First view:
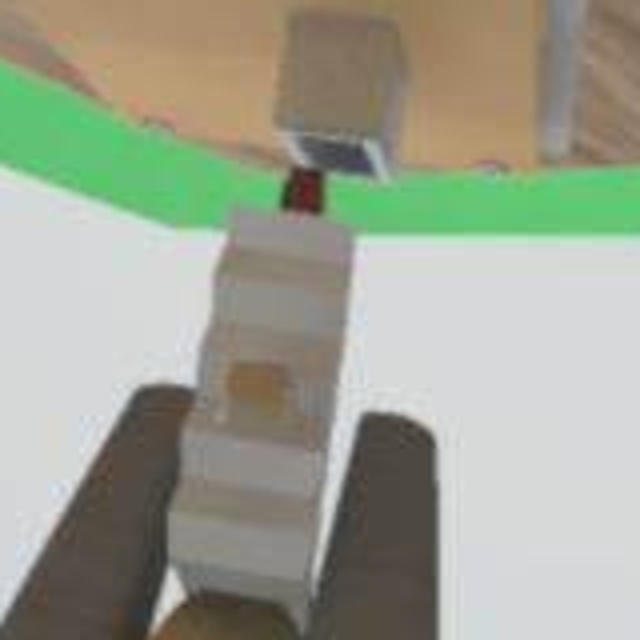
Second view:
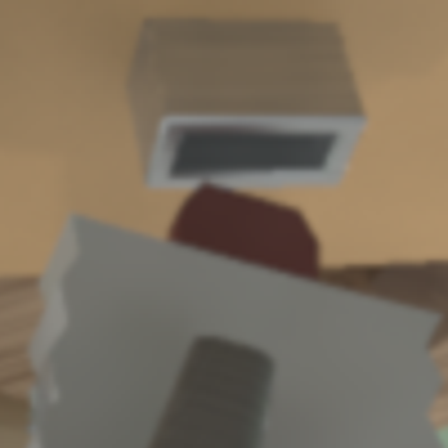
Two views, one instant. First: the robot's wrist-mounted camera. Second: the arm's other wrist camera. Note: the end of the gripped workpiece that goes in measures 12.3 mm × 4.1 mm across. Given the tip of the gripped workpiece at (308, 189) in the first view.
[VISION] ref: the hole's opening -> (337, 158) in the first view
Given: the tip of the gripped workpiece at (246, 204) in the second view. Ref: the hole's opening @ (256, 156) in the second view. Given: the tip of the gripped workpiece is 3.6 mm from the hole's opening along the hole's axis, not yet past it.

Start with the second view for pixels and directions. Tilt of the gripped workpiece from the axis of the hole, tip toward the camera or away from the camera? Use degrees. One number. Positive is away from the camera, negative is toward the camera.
7
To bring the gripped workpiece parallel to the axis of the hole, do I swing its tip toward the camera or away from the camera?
Toward
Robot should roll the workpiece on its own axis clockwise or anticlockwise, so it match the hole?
anticlockwise
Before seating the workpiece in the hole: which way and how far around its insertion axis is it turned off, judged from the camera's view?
clockwise 7°
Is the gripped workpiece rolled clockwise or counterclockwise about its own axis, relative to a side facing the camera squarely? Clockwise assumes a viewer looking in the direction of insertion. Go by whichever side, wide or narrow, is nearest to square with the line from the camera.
Clockwise
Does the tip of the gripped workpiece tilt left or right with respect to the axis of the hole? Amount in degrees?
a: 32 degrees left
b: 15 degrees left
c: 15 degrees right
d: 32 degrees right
c
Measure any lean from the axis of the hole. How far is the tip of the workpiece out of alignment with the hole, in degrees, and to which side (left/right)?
15 degrees, right
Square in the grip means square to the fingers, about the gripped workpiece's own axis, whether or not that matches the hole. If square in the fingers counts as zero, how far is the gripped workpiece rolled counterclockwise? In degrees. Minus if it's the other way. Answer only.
-16
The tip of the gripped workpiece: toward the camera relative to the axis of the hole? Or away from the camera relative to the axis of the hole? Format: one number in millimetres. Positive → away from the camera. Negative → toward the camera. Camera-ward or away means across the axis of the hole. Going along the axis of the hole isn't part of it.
1.6
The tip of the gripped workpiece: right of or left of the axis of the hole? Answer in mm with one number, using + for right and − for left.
-1.9
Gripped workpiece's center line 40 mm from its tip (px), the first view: (243, 609)
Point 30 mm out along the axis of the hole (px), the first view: (299, 473)
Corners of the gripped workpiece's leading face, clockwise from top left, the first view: (293, 164), (325, 169), (322, 212), (292, 207)
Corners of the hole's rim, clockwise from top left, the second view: (184, 136), (340, 134), (324, 174), (172, 176)
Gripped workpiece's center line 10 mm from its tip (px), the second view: (239, 298)
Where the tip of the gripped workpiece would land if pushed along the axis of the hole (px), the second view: (238, 171)
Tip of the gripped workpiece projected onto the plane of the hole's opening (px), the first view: (313, 152)
